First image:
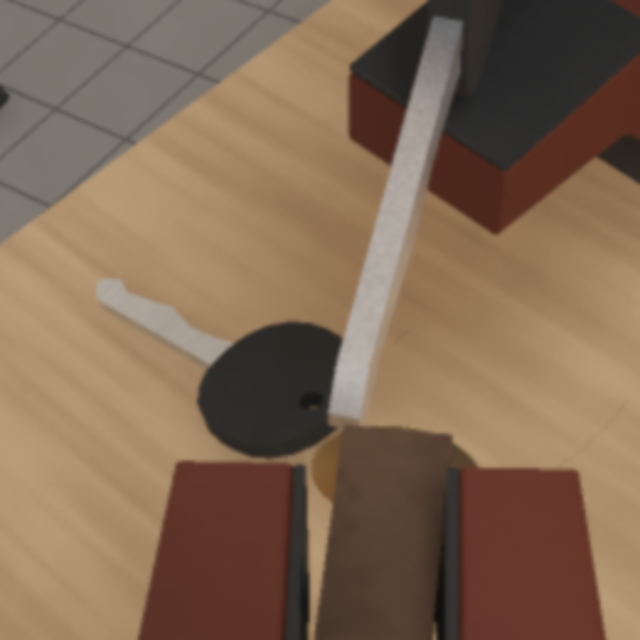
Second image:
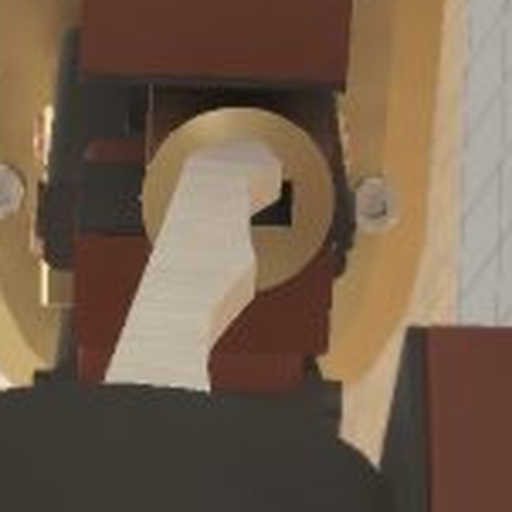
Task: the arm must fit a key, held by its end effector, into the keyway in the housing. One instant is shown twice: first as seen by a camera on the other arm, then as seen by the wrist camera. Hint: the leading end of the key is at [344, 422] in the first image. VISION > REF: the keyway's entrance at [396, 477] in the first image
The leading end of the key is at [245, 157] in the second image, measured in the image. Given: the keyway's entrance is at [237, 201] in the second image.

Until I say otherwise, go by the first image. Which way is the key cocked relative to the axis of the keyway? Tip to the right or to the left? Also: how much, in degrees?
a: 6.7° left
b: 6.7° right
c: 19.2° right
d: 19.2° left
a
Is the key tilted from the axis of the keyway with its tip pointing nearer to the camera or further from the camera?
Further
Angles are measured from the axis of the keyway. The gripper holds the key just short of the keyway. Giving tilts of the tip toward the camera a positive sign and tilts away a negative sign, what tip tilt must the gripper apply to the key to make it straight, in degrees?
+9.1°
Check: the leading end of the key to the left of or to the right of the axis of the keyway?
Left
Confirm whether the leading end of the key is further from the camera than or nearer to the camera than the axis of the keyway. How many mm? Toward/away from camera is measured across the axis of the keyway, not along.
Further, 0.4 mm
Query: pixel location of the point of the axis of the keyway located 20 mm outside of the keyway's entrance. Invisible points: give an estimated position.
[423, 259]
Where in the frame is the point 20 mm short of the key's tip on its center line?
[407, 189]
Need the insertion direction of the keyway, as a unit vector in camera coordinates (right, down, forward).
[-0.13, 0.88, -0.46]
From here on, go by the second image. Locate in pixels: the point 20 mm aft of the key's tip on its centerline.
[197, 301]
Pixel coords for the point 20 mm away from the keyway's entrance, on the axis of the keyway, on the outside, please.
[246, 307]
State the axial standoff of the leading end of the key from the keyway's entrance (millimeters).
4.4 mm
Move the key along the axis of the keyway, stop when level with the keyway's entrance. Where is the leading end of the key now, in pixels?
[243, 136]
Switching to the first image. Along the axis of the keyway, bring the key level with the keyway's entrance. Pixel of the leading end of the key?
[337, 473]
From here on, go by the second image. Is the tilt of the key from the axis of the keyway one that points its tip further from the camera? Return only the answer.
No
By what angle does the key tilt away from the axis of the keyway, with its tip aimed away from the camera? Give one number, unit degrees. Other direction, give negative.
-6.1
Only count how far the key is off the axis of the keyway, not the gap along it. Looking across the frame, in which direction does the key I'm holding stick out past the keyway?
To the right.
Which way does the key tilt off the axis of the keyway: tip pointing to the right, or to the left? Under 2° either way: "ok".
Right
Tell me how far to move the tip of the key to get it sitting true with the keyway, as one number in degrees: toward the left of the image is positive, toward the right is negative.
9.5°
